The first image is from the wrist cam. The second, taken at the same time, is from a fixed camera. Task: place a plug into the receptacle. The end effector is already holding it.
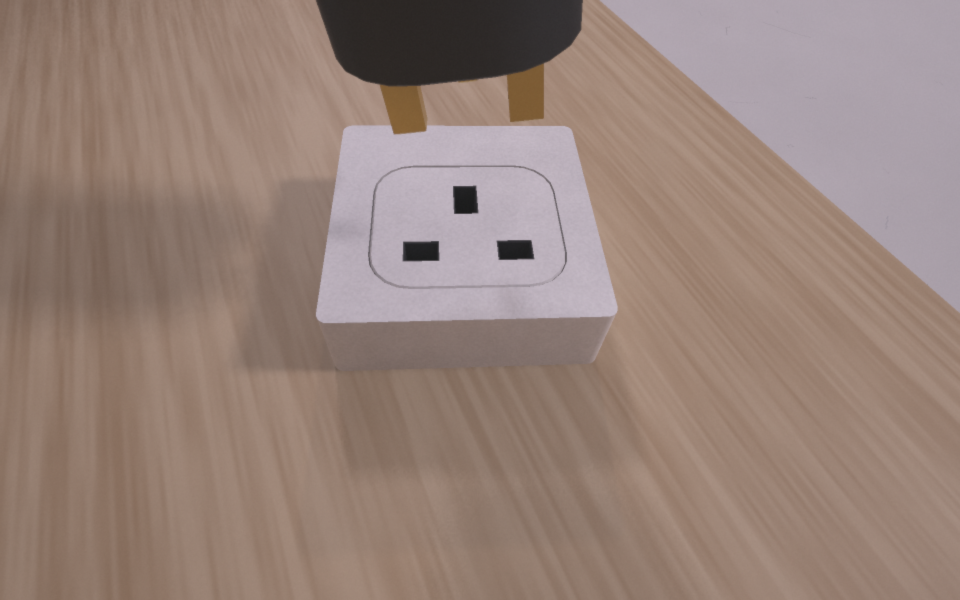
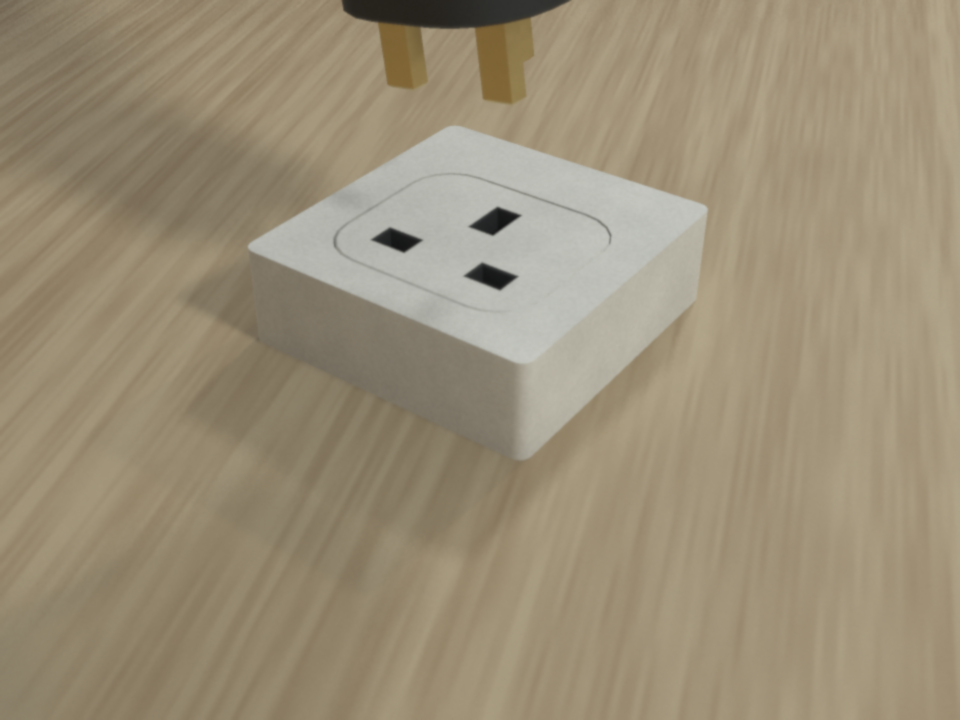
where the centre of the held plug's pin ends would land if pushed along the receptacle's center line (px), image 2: (486, 225)
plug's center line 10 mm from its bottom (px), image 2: (482, 21)
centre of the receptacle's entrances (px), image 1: (466, 221)
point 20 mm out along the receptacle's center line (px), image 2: (472, 141)
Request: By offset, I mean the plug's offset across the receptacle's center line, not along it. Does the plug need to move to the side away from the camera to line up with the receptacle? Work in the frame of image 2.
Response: No
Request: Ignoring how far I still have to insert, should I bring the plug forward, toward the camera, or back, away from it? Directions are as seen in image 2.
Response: I should bring it forward.
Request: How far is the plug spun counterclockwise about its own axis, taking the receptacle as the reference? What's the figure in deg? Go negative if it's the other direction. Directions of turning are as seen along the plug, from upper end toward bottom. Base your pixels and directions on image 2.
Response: -2
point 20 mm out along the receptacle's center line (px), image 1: (469, 154)
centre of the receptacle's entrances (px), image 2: (472, 236)
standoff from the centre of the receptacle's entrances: 30.9 mm
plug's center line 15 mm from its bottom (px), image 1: (457, 16)
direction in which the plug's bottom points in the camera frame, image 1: [0.11, 0.57, 0.81]
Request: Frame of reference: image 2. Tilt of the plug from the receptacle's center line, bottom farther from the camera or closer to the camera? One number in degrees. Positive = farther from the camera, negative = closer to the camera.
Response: -6
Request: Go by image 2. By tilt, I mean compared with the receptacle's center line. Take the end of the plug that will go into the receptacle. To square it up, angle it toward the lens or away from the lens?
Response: Away from the lens
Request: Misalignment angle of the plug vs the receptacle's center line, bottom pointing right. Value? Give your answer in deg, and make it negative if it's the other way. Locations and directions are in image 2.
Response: 7
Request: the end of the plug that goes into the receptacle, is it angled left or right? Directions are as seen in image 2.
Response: right
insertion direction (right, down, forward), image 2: [0.00, 0.81, 0.59]
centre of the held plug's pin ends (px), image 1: (468, 93)
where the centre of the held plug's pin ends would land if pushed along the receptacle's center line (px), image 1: (464, 206)
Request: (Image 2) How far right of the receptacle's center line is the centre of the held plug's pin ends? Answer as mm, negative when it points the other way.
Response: 2.7
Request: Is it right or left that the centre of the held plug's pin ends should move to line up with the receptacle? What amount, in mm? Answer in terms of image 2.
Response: left, 2.7 mm
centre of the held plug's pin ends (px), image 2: (488, 76)
